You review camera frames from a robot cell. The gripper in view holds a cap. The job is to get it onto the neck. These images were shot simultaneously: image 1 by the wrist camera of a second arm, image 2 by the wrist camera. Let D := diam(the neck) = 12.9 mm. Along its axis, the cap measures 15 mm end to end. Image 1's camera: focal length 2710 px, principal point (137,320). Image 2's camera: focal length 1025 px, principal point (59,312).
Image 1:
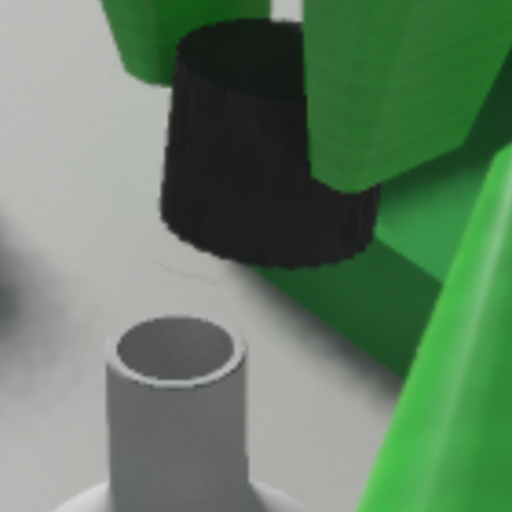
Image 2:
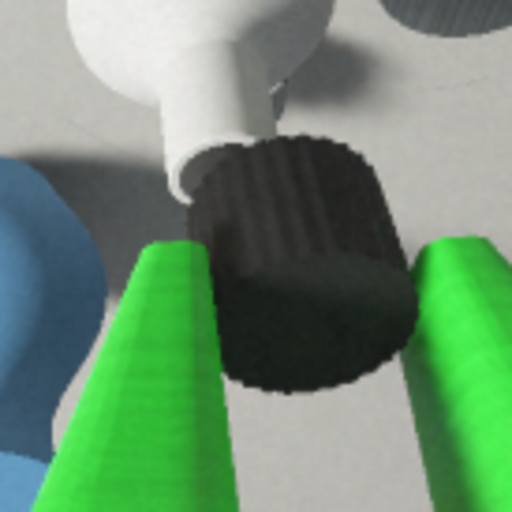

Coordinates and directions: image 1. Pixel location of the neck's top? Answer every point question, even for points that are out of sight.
(175,347)
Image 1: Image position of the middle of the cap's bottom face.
(266,220)
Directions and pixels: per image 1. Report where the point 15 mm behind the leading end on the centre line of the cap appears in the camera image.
(286,63)
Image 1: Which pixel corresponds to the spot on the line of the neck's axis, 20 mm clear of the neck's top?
(171,154)
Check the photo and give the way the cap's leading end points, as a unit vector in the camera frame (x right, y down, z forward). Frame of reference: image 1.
[-0.09, 0.88, 0.46]
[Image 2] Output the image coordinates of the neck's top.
(225,176)
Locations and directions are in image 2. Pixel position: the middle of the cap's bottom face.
(282,211)
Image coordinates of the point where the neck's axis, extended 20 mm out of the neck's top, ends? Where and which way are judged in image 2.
(247,326)
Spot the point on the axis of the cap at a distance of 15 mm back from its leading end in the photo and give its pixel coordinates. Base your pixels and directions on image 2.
(309,325)
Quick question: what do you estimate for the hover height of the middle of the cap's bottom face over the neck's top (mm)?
12 mm
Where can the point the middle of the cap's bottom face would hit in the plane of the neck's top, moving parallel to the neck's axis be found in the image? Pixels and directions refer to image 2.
(266,125)
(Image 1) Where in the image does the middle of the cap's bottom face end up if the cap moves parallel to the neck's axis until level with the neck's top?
(266,331)
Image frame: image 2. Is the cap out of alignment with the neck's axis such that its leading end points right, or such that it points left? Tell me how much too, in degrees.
left, 2°
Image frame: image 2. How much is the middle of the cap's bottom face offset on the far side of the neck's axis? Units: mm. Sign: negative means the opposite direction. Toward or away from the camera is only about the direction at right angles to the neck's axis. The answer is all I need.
-7
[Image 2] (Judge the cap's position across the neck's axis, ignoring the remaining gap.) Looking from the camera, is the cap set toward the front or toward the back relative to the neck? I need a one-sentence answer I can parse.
It is set toward the front.
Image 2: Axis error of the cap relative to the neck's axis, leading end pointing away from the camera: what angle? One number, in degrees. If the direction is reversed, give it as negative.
8
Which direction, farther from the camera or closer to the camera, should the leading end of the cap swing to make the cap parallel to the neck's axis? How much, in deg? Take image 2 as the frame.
closer, 8°
